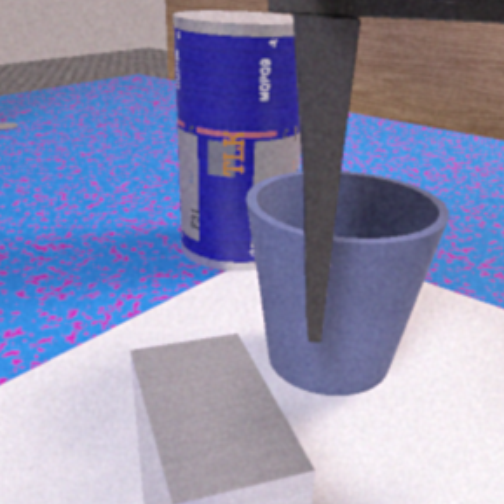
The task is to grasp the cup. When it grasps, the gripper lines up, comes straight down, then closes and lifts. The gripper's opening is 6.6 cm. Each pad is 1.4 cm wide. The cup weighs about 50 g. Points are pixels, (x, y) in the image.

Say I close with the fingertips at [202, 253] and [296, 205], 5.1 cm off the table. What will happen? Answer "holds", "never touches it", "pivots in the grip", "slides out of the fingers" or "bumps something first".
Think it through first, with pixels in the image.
Way in: clear.
The fingers overlap it by 2.0 cm from their tips.
They meet a corner or a slope.
That's too steep for friction to hold.
Answer: slides out of the fingers
